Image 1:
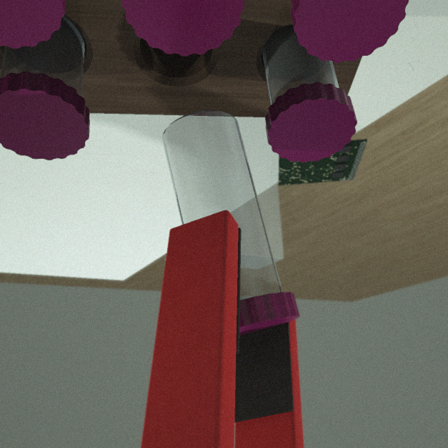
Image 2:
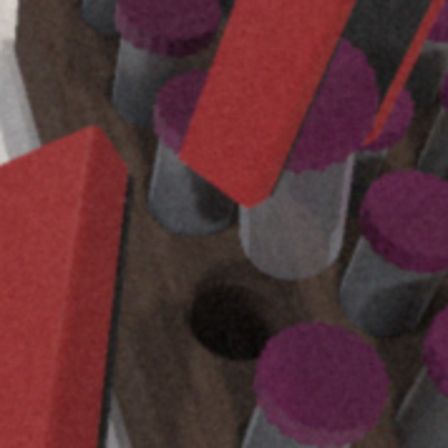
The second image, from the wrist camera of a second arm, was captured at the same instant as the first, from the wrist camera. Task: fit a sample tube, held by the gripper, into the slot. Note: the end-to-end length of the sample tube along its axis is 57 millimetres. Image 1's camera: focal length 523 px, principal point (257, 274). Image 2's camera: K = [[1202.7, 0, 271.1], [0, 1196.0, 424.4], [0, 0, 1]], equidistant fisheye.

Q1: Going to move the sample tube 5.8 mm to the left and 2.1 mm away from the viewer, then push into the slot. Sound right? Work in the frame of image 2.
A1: No. Swing the sample tube's tail end 7.1 degrees to the right and 17.2 degrees away from the viewer, pivoting on its tip. Then make that move, and slide it straight in.

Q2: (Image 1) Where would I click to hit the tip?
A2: (199, 129)

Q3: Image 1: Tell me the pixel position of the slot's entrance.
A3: (176, 53)

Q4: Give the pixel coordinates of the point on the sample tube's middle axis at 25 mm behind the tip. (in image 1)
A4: (220, 212)

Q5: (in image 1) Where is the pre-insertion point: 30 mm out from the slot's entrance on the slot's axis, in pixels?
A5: (180, 124)

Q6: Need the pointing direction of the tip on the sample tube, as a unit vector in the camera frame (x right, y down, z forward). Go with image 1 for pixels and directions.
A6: [-0.24, -0.95, 0.18]

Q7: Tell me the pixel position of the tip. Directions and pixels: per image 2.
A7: (291, 236)

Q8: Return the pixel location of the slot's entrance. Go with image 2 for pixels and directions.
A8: (237, 317)

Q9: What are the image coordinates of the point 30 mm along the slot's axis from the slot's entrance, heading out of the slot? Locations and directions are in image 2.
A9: (262, 236)

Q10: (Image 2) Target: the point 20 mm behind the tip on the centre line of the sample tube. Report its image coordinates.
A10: (294, 191)

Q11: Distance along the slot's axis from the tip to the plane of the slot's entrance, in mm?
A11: 35.2 mm

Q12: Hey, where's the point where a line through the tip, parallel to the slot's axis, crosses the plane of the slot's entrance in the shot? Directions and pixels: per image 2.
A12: (258, 331)

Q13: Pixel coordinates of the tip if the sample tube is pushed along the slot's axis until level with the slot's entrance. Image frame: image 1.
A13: (192, 43)

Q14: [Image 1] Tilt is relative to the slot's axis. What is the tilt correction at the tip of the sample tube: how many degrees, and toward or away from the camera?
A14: 16.1° away from the camera

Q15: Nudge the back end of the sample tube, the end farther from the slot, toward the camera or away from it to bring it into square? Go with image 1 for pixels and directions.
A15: Toward the camera
